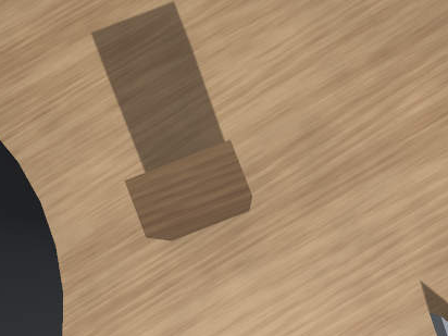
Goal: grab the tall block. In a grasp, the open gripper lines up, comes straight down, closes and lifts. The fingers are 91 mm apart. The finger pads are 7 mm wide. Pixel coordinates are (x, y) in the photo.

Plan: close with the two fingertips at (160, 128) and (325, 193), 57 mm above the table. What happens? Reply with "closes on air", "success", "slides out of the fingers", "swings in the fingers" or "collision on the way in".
slides out of the fingers
